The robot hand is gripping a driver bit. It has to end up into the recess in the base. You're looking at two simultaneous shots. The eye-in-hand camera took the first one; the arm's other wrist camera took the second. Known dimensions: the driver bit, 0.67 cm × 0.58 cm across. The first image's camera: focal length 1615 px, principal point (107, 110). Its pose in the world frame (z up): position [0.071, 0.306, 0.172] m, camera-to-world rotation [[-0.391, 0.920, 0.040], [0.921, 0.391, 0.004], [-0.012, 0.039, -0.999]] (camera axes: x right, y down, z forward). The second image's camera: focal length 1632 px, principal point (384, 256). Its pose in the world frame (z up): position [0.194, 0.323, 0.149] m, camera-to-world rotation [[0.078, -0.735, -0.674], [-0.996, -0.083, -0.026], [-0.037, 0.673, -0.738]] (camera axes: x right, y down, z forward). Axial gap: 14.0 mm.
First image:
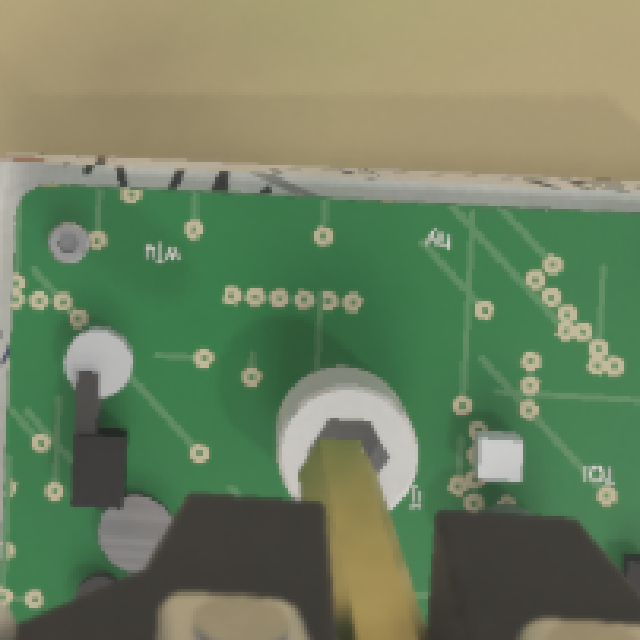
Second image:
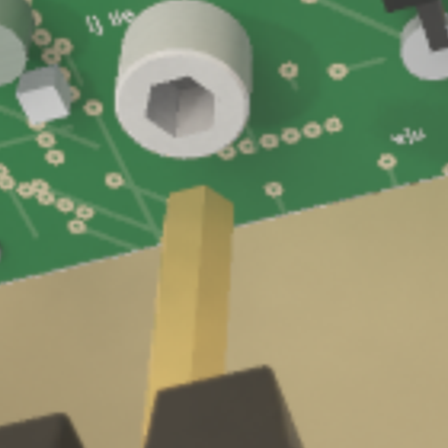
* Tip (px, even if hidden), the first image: (337, 473)
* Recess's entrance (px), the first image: (347, 455)
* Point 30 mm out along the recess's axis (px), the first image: (373, 556)
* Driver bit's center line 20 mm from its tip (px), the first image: (353, 546)
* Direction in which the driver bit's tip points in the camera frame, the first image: [0.09, -0.04, 1.00]
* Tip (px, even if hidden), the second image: (199, 210)
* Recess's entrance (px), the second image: (182, 107)
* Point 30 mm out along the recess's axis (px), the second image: (160, 324)
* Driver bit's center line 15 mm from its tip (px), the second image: (189, 326)
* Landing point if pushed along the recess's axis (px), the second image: (206, 118)
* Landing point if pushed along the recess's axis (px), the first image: (329, 433)
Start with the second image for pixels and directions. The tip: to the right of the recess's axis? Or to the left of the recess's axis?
Right
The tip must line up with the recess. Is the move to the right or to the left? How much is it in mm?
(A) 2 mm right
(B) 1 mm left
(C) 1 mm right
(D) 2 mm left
D
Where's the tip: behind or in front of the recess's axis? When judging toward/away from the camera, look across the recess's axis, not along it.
Behind
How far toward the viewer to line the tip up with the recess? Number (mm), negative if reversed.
+1
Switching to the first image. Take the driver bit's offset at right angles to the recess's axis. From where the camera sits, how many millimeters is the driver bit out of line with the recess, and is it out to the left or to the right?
2 mm, to the left
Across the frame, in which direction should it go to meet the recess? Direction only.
right
